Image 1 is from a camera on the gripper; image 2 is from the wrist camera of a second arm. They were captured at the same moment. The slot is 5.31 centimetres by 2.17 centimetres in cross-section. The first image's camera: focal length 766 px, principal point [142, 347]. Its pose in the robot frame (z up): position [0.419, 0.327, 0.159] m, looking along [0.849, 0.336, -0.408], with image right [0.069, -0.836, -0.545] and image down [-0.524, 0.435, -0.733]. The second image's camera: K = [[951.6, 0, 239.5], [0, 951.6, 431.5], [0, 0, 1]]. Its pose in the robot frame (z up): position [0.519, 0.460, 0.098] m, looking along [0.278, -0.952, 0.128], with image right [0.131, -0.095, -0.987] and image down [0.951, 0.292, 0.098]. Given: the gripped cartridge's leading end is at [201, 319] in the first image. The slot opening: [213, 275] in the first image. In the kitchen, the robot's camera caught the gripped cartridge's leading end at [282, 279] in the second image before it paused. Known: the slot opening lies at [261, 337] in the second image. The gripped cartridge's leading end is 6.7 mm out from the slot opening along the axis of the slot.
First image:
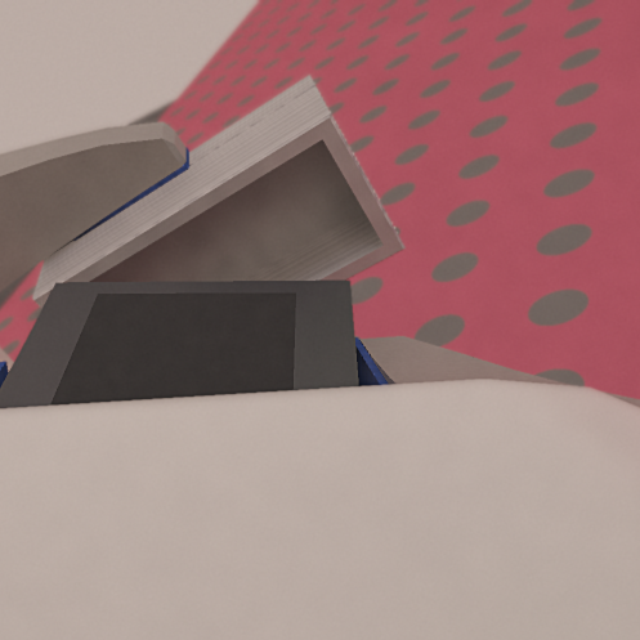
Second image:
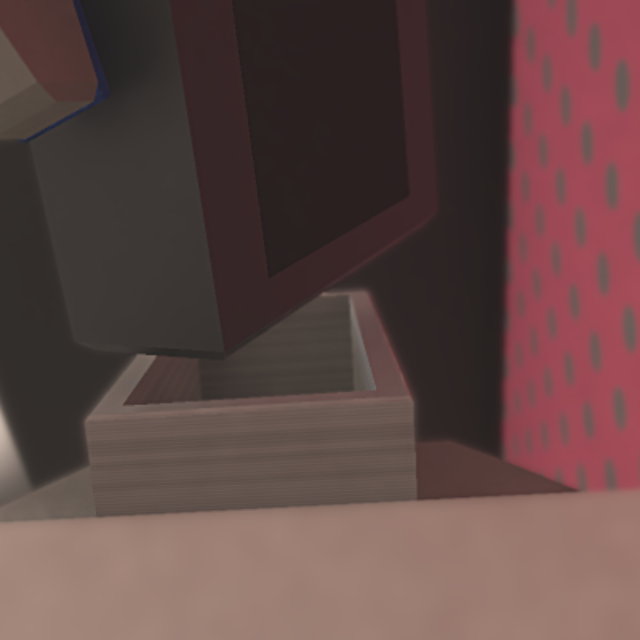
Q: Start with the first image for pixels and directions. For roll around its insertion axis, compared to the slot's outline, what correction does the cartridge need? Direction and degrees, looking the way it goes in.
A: Counterclockwise 29°

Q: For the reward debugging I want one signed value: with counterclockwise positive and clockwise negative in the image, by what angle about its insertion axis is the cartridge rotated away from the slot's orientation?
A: -29°

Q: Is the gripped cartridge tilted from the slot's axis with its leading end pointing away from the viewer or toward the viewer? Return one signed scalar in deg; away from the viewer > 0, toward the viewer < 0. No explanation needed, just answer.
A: -1

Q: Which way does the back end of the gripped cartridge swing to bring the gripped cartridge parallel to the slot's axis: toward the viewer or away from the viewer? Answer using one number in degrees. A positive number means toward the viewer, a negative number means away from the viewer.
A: +1

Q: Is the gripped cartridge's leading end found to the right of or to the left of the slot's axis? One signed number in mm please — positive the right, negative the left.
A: -2.3

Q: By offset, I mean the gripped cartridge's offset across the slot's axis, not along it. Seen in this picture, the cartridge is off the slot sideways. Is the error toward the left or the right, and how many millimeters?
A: Toward the left, 2.3 mm

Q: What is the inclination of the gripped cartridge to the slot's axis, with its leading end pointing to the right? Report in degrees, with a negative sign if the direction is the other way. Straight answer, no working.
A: +8

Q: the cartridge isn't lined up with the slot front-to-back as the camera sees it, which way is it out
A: back, away from the camera

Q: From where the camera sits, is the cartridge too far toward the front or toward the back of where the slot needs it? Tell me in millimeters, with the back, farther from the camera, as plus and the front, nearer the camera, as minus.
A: +4.6 mm
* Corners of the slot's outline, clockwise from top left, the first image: [53, 303], [322, 139], [383, 245], [124, 385]
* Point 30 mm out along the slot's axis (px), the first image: [220, 378]
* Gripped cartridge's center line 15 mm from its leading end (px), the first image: [190, 373]
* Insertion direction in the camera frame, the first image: [0.04, -0.56, 0.83]
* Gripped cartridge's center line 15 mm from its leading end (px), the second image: [263, 132]
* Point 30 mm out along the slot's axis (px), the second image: [239, 48]
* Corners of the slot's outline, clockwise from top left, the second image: [192, 305], [349, 293], [376, 389], [121, 405]
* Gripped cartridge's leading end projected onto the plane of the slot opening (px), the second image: [286, 343]
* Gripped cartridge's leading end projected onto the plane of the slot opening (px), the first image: [200, 299]
